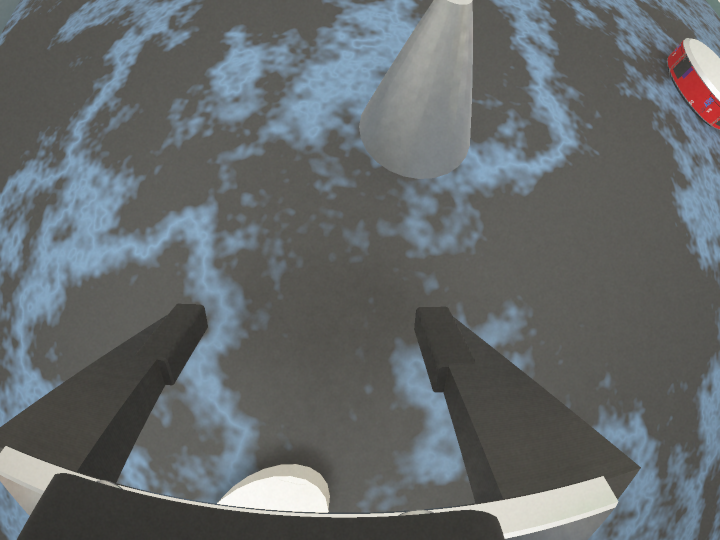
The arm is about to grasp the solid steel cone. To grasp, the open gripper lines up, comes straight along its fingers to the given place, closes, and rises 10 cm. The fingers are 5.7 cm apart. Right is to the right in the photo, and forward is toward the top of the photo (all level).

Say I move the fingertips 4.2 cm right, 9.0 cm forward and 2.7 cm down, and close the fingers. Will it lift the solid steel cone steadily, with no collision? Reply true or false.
false

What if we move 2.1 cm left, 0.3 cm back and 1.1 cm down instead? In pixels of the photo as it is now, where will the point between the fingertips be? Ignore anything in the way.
(241, 329)

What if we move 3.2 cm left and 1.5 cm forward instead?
(200, 263)
